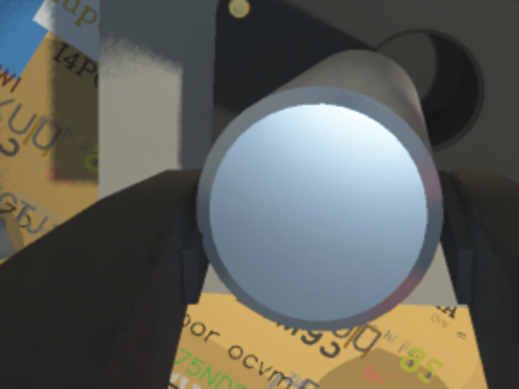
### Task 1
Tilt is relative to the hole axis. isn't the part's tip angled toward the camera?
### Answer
no
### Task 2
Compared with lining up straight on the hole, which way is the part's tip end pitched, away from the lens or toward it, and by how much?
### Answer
Away from the lens, 11.4°
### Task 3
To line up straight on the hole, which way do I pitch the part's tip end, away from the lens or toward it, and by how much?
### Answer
Toward the lens, 11.4°
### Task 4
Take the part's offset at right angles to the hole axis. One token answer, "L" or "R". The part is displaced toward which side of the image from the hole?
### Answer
L
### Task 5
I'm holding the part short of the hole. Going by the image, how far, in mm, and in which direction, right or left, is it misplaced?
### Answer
15 mm, left
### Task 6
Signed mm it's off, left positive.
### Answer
15 mm
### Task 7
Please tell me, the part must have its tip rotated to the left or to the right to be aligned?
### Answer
To the left.
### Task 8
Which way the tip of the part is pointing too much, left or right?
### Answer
It points too much to the right.
